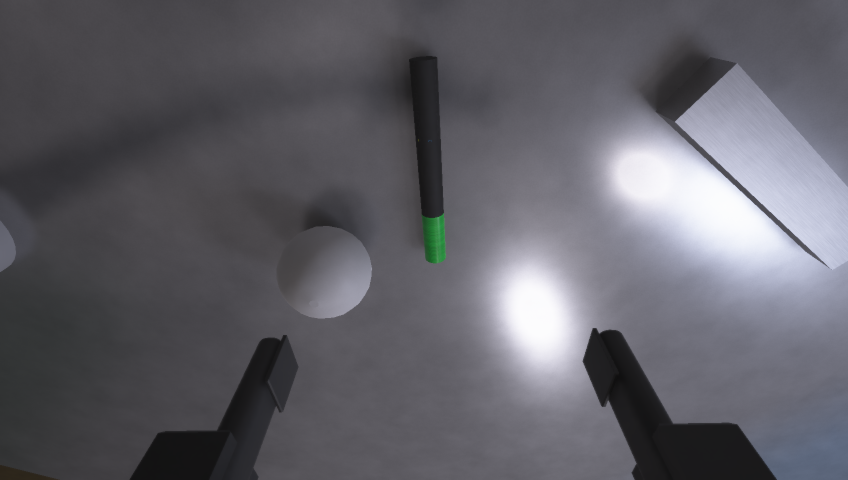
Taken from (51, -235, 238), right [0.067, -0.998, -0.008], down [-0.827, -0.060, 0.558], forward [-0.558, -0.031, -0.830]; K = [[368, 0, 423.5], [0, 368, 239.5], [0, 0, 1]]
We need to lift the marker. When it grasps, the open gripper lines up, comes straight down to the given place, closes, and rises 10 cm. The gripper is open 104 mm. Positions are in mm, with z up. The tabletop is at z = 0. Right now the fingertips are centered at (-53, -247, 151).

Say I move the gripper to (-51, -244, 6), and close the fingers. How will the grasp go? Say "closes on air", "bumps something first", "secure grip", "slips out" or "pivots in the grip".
secure grip

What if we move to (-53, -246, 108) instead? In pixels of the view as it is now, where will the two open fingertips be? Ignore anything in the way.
(320, 274) and (550, 268)

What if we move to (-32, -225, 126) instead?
(250, 258) and (524, 250)
